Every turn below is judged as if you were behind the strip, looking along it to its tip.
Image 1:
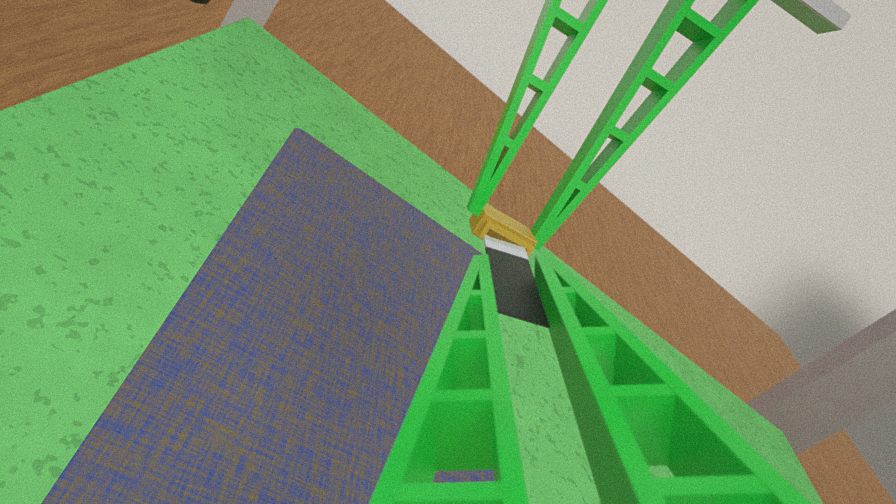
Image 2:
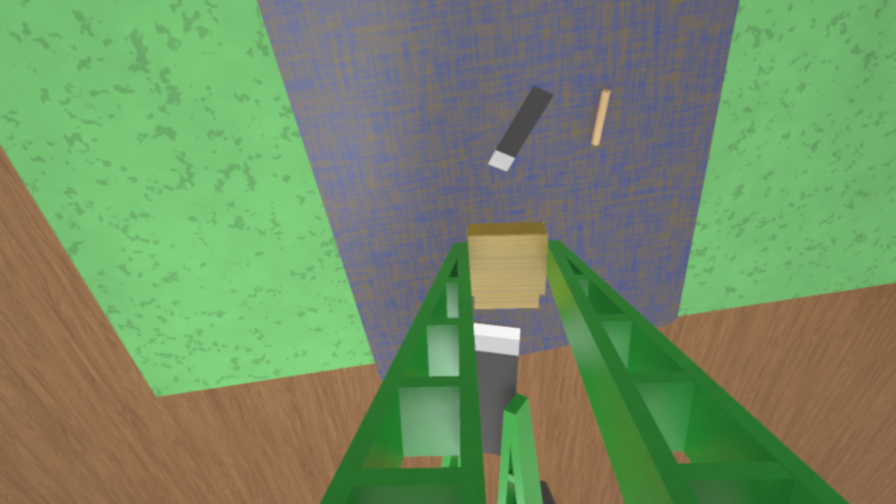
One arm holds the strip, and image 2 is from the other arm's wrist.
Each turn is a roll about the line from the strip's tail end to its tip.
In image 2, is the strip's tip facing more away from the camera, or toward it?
Toward
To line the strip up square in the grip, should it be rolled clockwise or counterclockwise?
Counterclockwise
